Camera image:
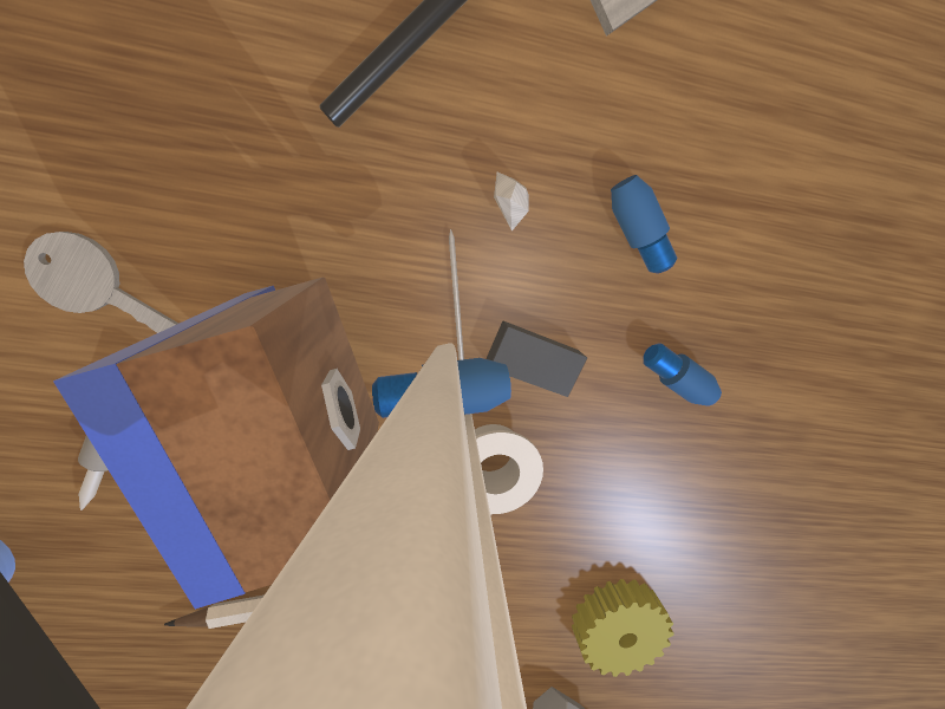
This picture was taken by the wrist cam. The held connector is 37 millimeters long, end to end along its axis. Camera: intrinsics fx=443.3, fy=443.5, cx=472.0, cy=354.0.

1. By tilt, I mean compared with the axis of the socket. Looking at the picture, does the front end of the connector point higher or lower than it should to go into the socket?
higher
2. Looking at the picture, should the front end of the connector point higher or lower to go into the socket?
lower
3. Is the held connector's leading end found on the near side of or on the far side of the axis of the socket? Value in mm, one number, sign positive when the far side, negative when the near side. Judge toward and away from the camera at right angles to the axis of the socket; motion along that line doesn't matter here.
4.0
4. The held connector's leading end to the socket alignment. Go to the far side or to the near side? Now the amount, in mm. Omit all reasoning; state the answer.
4.0 mm to the near side
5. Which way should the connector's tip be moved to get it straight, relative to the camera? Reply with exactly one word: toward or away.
away
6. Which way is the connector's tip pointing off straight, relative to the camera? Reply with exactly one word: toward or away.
toward
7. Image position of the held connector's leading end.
[374, 398]
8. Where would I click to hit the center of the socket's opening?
[346, 407]
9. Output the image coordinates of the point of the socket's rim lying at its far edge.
[351, 405]
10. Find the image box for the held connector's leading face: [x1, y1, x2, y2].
[372, 383, 376, 412]
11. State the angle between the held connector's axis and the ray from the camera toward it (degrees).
83.1
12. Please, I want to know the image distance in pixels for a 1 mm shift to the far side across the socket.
1.0
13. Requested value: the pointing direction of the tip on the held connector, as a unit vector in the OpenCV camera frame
[-0.99, 0.12, -0.11]
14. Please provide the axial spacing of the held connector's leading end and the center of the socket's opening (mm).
7.1
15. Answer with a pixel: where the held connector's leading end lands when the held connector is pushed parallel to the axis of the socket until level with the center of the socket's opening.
[349, 405]
